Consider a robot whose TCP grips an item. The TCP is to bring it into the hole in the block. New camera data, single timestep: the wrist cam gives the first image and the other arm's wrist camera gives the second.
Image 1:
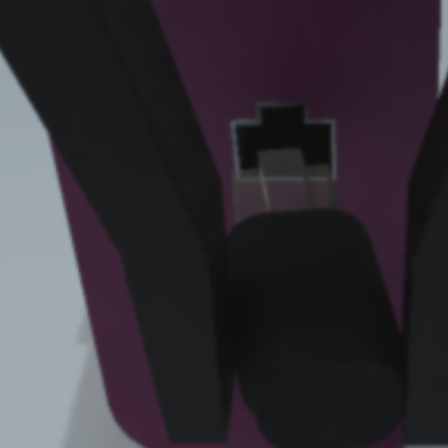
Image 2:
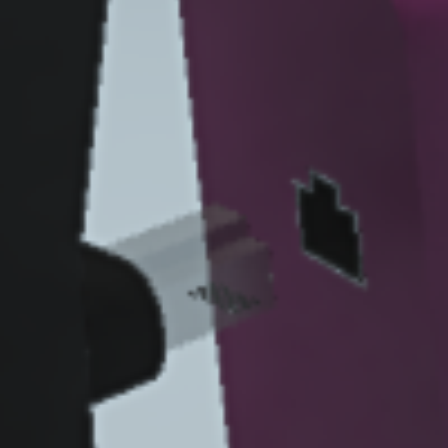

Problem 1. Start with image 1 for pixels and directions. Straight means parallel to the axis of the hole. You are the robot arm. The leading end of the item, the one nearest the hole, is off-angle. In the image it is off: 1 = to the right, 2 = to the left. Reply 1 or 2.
2
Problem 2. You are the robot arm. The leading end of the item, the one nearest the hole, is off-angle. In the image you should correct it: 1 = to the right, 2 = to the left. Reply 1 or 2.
1
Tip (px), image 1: (280, 192)
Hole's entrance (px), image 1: (284, 150)
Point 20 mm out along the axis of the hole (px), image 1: (276, 232)
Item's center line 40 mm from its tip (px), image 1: (328, 396)
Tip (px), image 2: (238, 260)
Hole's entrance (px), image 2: (329, 233)
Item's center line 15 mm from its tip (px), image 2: (117, 308)
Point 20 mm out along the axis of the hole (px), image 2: (155, 284)
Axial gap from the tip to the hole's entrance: 10.6 mm
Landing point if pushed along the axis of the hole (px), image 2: (329, 233)
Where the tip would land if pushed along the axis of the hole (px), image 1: (284, 150)
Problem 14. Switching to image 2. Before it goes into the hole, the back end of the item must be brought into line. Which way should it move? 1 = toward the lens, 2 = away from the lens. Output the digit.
2
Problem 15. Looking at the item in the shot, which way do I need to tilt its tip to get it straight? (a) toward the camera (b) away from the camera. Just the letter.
a
